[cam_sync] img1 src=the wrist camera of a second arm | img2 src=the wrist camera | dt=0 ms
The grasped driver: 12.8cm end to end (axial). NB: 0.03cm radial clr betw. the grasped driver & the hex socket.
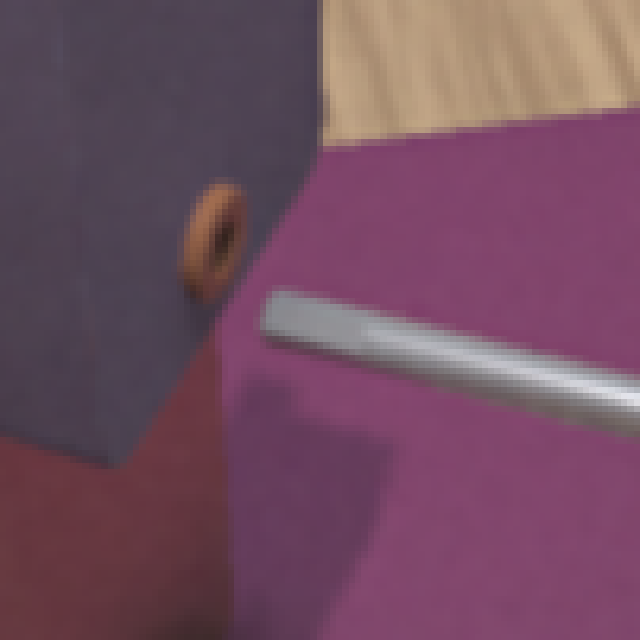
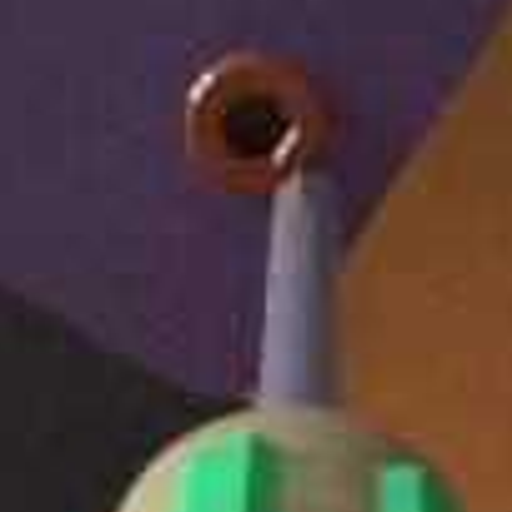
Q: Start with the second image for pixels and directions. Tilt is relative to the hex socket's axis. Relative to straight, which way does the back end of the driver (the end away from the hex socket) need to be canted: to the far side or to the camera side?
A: Far side
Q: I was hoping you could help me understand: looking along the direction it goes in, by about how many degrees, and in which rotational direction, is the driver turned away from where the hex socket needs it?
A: 18° clockwise
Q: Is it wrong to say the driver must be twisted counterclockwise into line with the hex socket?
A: No
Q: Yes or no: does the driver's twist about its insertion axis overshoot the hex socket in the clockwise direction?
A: Yes
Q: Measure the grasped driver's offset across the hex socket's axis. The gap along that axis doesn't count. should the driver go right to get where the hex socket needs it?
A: no
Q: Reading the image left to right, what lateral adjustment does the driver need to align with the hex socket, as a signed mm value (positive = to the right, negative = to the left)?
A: -4.2 mm
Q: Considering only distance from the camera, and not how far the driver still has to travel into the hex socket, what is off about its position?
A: It is too far from the camera
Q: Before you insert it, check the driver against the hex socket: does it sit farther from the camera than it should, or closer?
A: Farther
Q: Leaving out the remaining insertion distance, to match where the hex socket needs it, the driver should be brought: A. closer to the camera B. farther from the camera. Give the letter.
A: A
